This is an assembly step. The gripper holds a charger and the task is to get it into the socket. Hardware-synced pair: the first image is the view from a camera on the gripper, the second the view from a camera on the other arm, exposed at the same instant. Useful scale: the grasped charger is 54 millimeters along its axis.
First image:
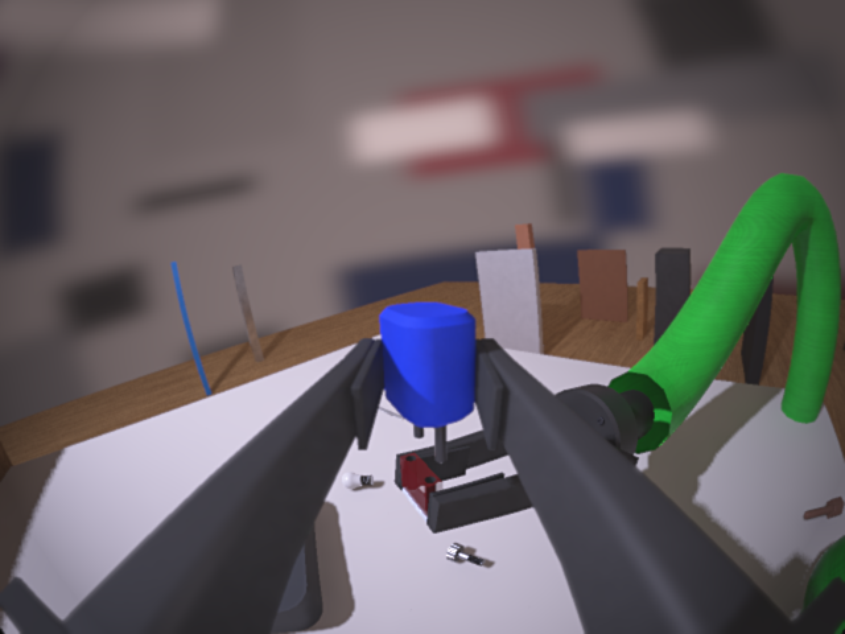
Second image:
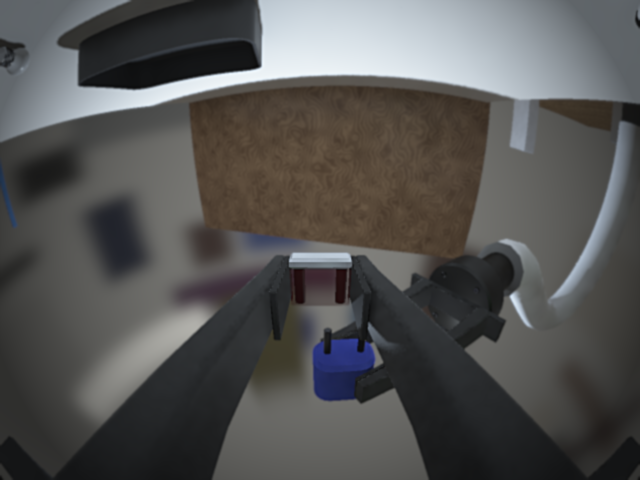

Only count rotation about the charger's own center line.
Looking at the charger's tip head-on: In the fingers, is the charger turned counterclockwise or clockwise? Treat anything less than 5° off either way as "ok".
clockwise
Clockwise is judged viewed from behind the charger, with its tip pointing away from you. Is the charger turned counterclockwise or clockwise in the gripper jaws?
counterclockwise
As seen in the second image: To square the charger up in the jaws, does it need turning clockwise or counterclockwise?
counterclockwise
